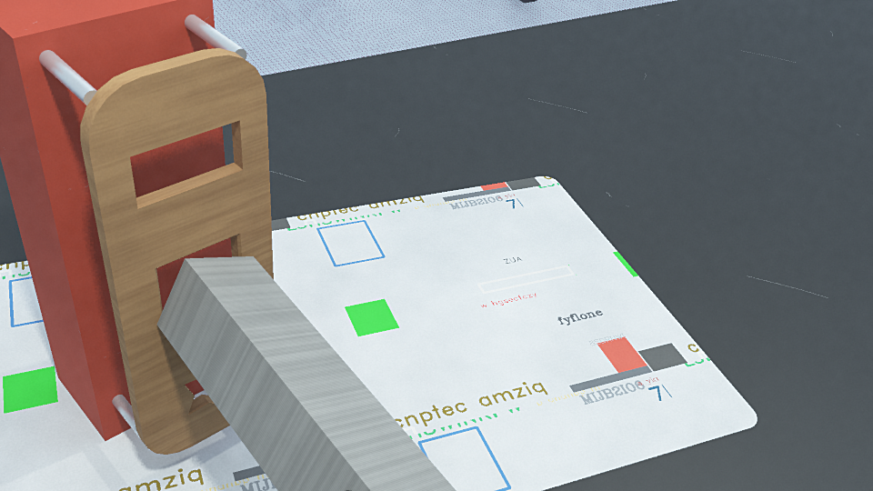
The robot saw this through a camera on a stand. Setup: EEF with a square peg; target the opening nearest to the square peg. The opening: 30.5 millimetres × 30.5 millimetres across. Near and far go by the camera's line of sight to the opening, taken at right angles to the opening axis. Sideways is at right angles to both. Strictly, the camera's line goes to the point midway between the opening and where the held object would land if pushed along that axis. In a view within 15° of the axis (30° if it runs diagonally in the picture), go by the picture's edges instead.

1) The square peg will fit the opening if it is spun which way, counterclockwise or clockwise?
counterclockwise

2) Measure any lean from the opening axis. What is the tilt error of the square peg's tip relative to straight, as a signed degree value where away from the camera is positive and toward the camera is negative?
-4°

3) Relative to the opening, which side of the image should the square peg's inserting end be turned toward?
Left

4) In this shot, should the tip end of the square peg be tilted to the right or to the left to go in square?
It should be tilted to the left.
